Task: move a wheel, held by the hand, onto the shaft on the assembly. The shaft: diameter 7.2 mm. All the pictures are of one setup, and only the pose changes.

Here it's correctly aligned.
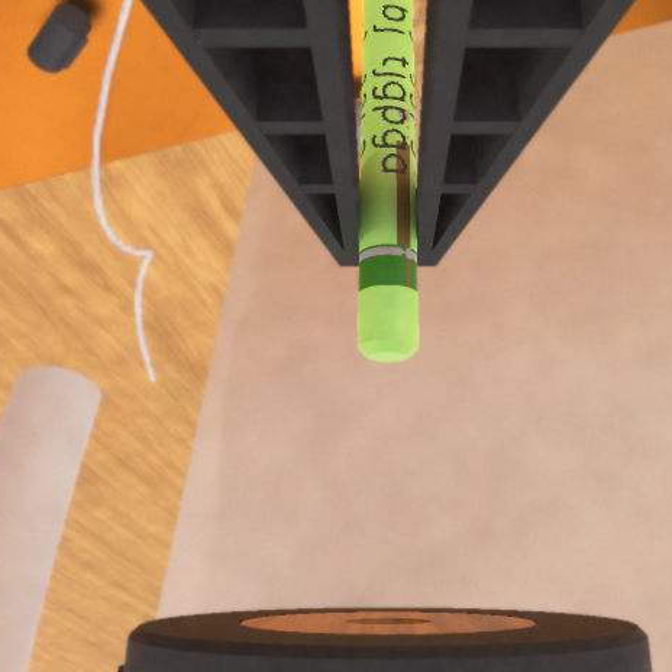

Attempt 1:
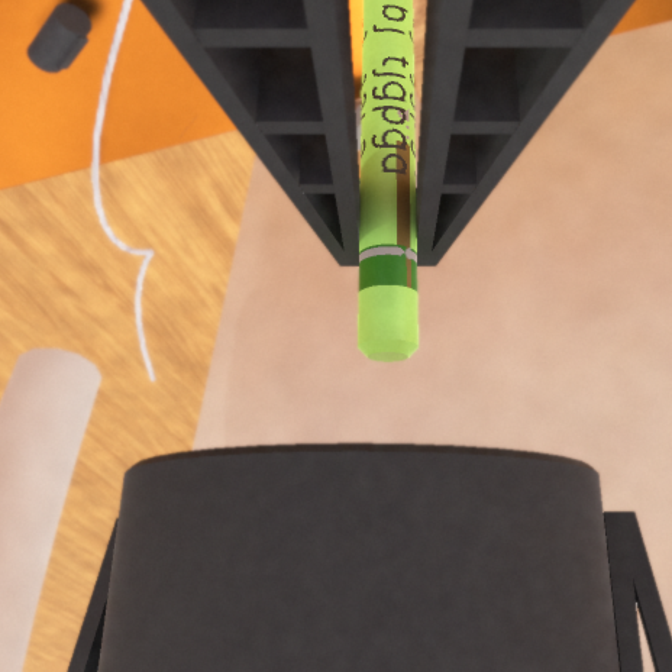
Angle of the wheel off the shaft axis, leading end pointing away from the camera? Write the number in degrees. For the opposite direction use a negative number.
0
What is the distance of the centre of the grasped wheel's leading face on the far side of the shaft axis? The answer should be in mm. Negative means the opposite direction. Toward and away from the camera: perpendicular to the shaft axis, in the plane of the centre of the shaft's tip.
+1.2
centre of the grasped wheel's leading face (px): [364, 473]

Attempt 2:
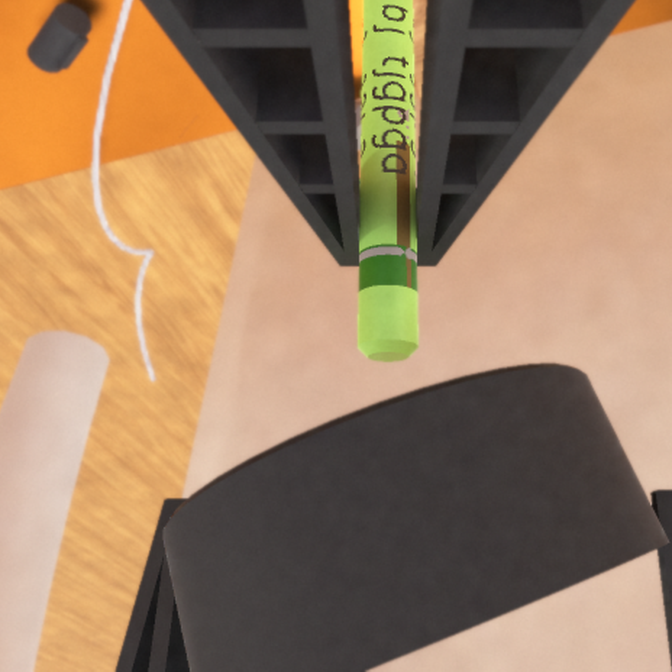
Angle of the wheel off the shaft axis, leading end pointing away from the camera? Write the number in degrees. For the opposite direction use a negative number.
+5
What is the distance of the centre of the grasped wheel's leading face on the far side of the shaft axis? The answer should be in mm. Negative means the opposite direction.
+4.8
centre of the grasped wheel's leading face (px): [382, 458]

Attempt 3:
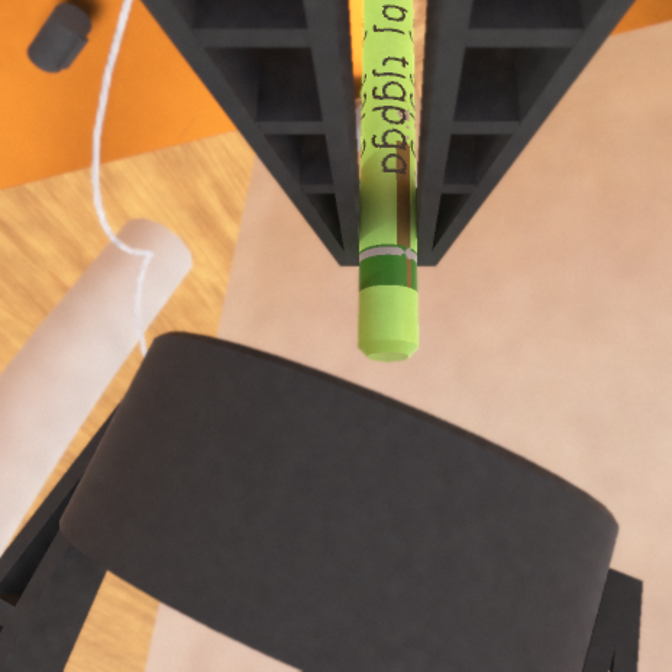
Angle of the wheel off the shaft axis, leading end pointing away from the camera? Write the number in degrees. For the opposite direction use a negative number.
-2
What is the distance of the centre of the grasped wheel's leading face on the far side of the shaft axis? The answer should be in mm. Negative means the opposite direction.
-4.8
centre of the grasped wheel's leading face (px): [380, 431]

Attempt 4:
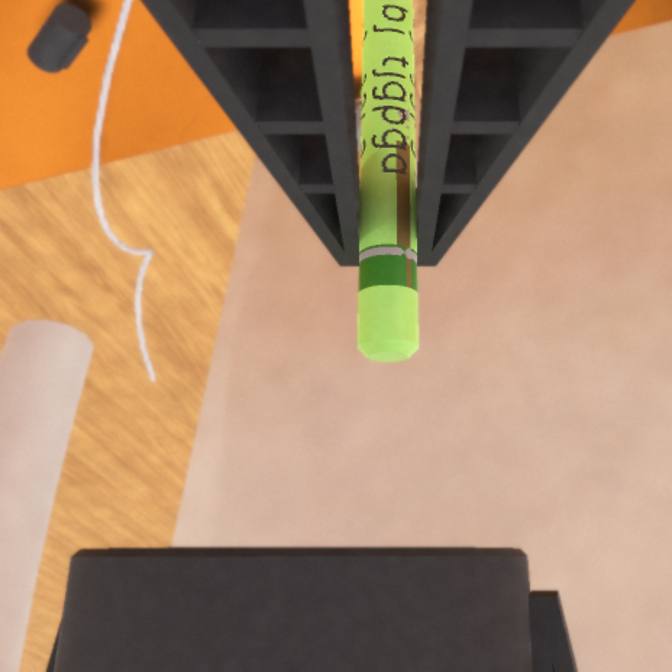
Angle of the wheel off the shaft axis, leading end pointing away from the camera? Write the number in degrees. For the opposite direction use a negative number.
0
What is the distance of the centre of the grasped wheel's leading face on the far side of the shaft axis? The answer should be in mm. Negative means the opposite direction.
+9.1
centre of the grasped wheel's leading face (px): [305, 549]

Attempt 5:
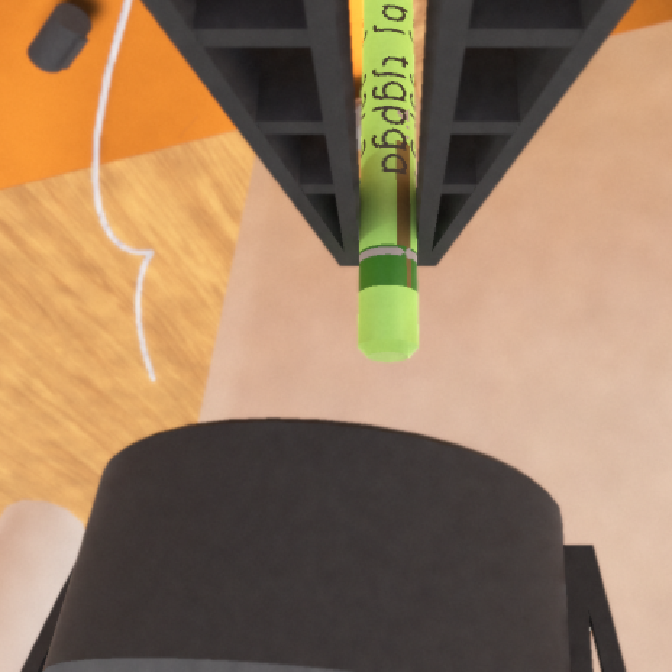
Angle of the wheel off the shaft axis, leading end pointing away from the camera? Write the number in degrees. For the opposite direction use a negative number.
+14
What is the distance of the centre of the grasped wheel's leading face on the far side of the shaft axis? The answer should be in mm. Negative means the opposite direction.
+4.7
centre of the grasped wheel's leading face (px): [333, 507]

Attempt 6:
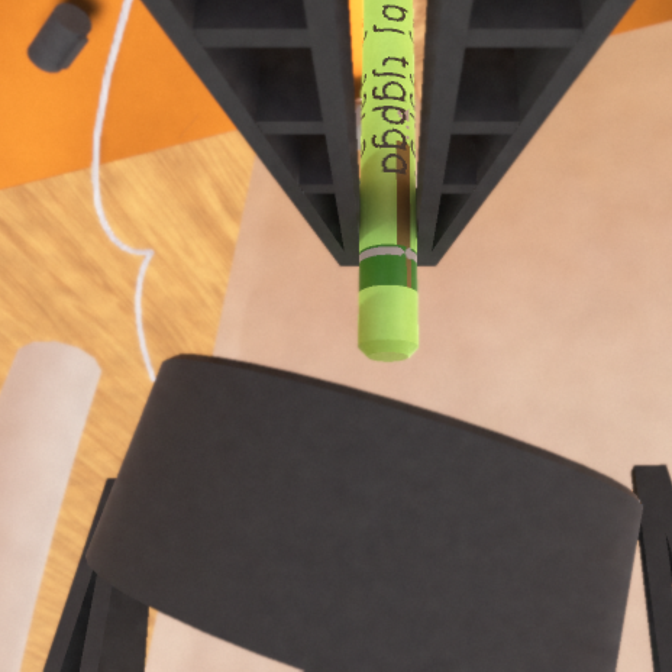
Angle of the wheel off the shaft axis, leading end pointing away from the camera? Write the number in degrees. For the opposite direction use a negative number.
-3
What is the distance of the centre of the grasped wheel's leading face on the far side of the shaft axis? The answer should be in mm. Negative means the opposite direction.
-4.6
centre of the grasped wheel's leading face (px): [396, 431]

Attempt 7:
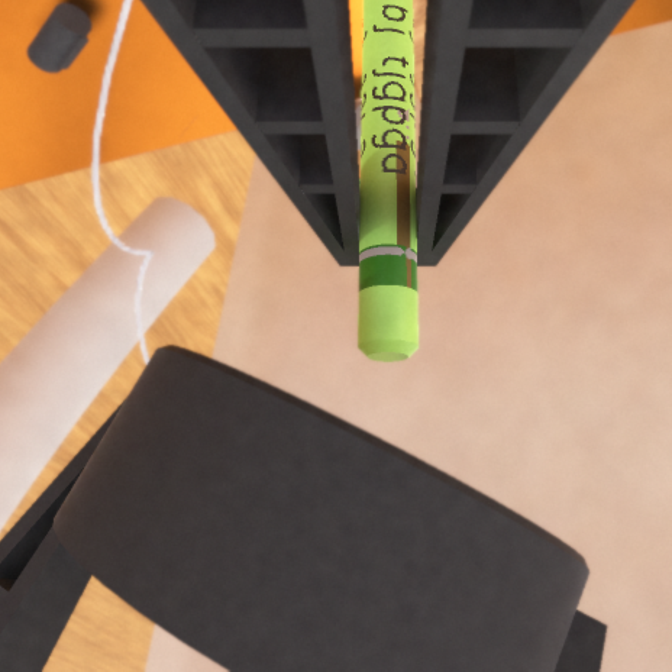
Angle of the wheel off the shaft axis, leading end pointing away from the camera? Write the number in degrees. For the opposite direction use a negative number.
-3
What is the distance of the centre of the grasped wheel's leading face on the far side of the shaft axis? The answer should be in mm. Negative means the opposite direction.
-1.1
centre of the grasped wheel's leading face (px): [368, 453]
